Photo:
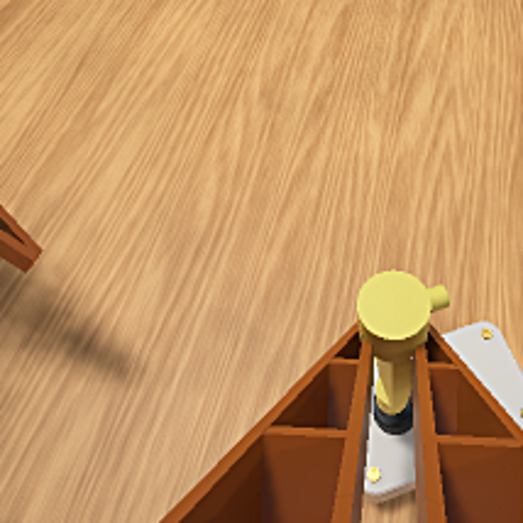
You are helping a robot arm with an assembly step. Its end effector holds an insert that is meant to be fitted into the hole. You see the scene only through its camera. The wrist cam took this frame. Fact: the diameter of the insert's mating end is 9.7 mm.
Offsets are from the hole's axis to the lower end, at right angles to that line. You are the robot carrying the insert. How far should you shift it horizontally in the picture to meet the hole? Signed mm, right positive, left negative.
+1 mm

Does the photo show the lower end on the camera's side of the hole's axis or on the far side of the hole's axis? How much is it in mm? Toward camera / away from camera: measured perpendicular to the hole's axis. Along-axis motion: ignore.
camera's side, 1 mm

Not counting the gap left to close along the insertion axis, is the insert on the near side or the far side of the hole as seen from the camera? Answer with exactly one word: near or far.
near
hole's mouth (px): [395, 404]
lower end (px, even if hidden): [391, 398]
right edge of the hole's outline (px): [412, 405]
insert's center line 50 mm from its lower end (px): [393, 326]
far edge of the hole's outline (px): [396, 386]
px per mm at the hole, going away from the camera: 3.2
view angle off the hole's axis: 19°
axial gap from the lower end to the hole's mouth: 9 mm
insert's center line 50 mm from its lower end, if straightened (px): [393, 326]
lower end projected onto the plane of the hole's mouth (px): [391, 408]
